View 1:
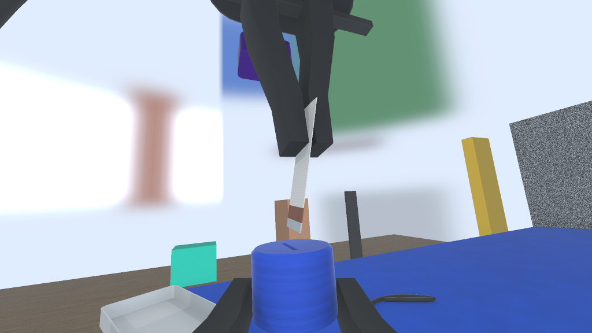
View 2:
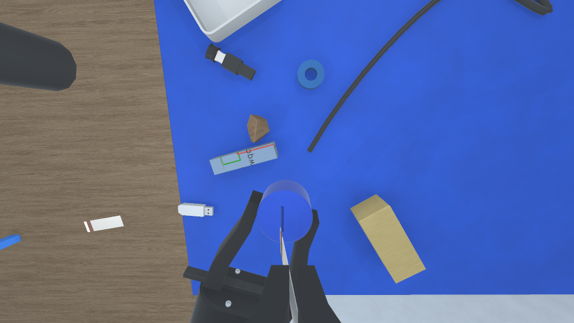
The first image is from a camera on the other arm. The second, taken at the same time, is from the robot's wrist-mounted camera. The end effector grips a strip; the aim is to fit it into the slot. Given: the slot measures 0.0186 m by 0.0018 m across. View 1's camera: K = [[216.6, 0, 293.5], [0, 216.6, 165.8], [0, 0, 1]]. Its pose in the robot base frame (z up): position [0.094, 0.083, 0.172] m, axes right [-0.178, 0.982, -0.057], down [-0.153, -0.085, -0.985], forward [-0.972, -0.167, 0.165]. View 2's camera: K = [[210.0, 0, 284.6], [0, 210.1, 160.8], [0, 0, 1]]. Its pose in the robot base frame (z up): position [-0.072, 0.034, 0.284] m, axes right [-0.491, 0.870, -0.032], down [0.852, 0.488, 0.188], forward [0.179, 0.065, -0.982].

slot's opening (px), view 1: (289, 246)
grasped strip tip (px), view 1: (293, 229)
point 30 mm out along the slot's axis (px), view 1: (285, 183)
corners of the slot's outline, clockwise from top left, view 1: (282, 243), (285, 243), (297, 249), (293, 250)
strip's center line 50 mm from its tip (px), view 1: (306, 121)
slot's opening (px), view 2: (282, 219)
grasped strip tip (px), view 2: (280, 239)
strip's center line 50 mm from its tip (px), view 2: (294, 312)
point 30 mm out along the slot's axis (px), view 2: (279, 244)
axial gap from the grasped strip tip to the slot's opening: 9 mm
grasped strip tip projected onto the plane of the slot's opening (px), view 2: (281, 232)
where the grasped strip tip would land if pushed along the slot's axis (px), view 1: (294, 250)
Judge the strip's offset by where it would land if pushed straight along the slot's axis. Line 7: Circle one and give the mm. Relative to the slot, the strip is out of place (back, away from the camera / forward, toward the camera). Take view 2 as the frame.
Back, away from the camera, 9 mm
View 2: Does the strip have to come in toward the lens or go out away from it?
in
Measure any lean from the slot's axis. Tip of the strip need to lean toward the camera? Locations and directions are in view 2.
No
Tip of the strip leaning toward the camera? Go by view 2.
Yes
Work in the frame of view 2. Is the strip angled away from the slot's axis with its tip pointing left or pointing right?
left
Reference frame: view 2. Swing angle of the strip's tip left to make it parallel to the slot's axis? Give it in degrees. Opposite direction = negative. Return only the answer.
-10
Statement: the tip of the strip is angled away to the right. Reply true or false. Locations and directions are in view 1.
false
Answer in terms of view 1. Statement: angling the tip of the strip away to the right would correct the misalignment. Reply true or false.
true
